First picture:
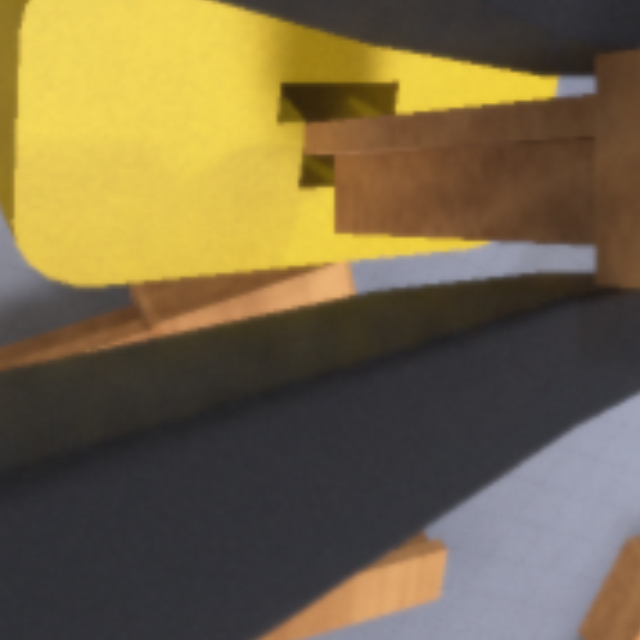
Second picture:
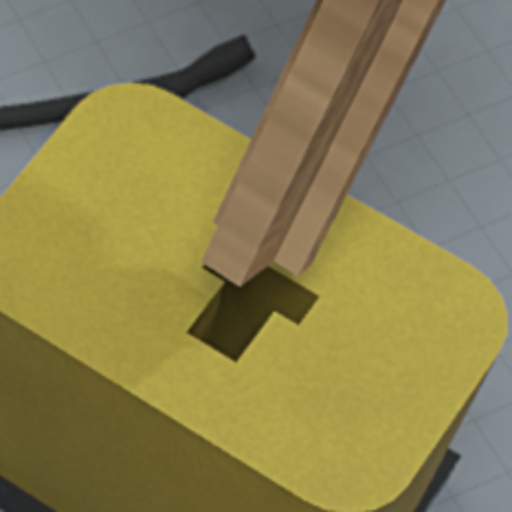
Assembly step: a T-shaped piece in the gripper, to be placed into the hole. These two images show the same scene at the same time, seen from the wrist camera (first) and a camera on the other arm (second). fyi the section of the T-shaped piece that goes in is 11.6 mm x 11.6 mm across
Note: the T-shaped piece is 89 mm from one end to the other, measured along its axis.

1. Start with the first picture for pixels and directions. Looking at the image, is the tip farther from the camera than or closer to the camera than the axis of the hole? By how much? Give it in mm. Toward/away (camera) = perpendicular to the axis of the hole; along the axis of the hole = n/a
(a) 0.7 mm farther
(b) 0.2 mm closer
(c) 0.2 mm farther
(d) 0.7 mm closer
d

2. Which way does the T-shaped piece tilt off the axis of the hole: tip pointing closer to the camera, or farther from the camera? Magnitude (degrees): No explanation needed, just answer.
farther, 22 degrees

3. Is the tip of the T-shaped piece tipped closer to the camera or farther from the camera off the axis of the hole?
farther

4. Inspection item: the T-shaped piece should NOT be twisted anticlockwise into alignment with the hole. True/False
False

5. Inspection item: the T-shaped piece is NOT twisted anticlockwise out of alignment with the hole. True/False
True

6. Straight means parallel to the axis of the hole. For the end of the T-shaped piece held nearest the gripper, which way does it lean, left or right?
right

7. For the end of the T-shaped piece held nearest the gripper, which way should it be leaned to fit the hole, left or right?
left
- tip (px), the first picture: (358, 179)
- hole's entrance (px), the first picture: (335, 135)
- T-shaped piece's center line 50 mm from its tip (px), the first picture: (601, 173)
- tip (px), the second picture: (244, 256)
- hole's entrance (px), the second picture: (241, 307)
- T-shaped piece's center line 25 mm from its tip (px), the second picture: (335, 68)
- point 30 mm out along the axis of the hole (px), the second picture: (284, 161)
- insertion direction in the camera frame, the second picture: [0.01, 0.45, 0.89]
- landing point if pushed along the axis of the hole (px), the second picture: (231, 302)
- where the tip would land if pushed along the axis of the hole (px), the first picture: (323, 137)
